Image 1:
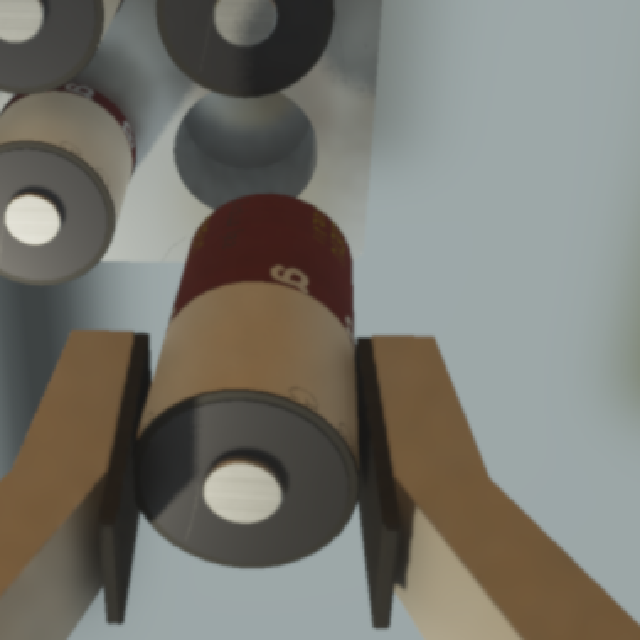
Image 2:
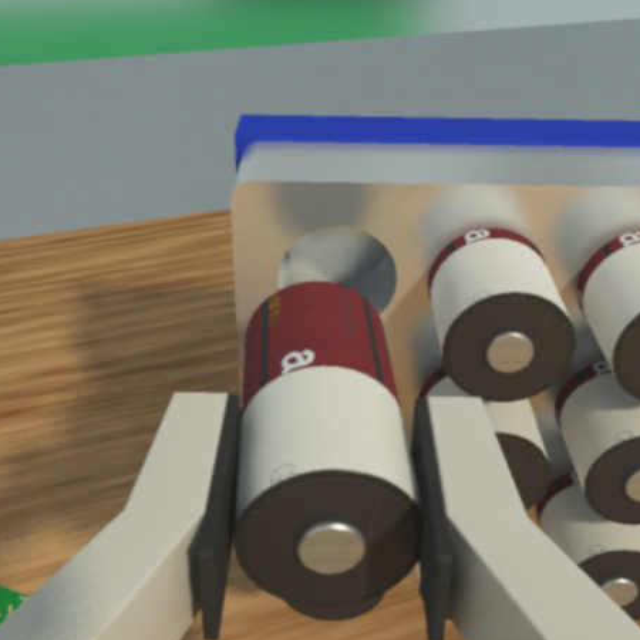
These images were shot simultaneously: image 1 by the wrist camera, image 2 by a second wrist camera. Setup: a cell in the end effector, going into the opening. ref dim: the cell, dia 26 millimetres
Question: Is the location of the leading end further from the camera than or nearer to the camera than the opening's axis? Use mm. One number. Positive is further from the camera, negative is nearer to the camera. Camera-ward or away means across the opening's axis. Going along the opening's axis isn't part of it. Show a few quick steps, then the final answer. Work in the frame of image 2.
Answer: Image 2: leading end at (315, 340), opening at (337, 279)
Image 1: leading end at (269, 267), opening at (245, 152)
Let g be the gap along the axis, d the offset away from image 2's camera, and s the offset to the right in image 2
s ≈ -4.4 mm
In image 2 it looks 11.3 mm out along the axis: 0.48 g + 0.88 d + 0.02 s = 11.3
In image 1 it looks 17.7 mm out along the axis: 0.39 g - 0.92 d + 0.02 s = 17.7
Solving: g = 33.3 mm, d = -5.2 mm
Answer: -5.2
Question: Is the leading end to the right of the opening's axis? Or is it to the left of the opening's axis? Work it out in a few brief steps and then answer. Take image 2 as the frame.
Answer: Leading end at (315, 340), opening at (337, 279)
Gap along the axis ≈ 33.2 mm
Pushed straight in, it lands at (318, 258)
Its miss has a component of 19.7 px to the left
Scale that way ≈ 4.5 px/mm
Offset = 19.7 / 4.5 = 4.4 mm
Answer: Left
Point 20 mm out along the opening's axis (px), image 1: (243, 199)
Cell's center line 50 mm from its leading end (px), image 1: (243, 485)
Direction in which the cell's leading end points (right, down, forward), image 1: [0.07, -0.45, 0.89]
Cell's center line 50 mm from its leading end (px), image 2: (330, 544)
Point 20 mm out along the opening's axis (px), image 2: (337, 327)
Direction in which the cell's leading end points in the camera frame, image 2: [-0.06, -0.50, 0.86]
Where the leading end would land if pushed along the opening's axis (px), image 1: (268, 179)
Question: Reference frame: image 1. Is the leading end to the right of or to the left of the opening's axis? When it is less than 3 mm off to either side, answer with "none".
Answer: Right
